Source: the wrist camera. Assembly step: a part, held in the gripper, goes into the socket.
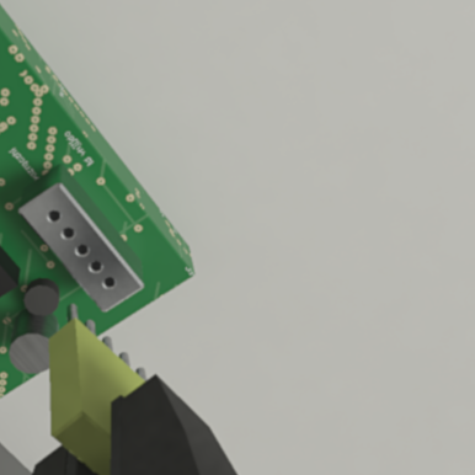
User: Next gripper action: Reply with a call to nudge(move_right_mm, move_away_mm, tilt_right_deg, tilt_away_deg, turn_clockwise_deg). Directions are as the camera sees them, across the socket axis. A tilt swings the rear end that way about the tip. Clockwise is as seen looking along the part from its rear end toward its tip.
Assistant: nudge(-3.5, -4.9, -4, 0, 6)
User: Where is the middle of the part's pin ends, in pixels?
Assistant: (106, 340)
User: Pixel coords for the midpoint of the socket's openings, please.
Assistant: (82, 250)
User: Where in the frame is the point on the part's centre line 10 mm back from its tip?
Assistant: (112, 386)
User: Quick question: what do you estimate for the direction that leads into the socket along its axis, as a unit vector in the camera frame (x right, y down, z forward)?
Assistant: [-0.02, -0.34, 0.94]
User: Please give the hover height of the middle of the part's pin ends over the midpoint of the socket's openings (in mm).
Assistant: 16.4
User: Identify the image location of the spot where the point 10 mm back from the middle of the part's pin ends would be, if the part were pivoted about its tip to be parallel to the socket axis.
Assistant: (107, 386)
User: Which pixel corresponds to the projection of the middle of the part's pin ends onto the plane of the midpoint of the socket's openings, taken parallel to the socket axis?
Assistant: (105, 279)
